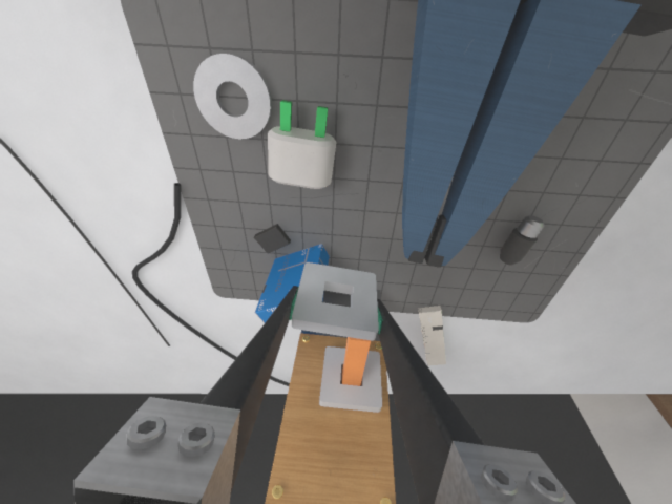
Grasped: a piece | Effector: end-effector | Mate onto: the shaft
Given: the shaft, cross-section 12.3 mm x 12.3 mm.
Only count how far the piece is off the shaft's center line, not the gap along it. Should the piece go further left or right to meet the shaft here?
right

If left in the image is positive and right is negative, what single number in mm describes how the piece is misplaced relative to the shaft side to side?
+15 mm

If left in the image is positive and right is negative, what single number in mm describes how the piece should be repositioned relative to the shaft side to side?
-15 mm

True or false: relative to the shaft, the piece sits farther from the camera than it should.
False

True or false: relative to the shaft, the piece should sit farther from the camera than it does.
True

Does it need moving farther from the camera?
Yes.

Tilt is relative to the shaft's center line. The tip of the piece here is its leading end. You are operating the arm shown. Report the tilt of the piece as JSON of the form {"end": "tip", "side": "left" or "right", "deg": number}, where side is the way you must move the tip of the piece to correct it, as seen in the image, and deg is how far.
{"end": "tip", "side": "right", "deg": 5}

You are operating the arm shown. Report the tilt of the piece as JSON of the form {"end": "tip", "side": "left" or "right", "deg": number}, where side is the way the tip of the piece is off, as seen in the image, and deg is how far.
{"end": "tip", "side": "left", "deg": 5}

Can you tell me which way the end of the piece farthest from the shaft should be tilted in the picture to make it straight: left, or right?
Left
